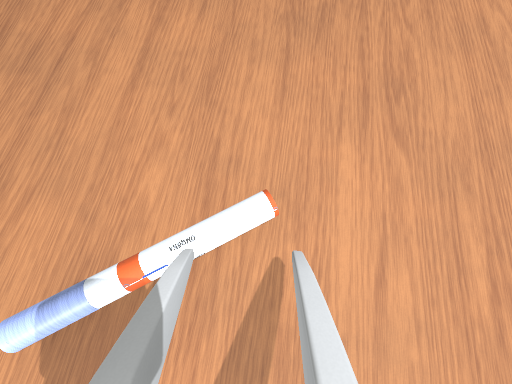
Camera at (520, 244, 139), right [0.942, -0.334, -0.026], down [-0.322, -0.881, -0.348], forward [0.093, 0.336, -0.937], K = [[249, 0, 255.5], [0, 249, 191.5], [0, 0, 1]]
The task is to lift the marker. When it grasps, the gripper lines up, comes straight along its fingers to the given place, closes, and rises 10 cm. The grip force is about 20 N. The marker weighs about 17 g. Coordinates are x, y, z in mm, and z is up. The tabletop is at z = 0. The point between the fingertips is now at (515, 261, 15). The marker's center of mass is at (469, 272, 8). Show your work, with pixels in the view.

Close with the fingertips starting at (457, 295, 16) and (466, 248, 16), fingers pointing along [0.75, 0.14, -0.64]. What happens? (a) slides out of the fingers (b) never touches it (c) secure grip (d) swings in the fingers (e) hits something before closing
Open fingertips: (111, 227) and (146, 319)
Their height above the table: 16 mm
Way in: clear.
The fingers overlap it by 2 mm from their tips.
They meet a corner or a slope.
That's too steep for friction to hold.
Answer: a
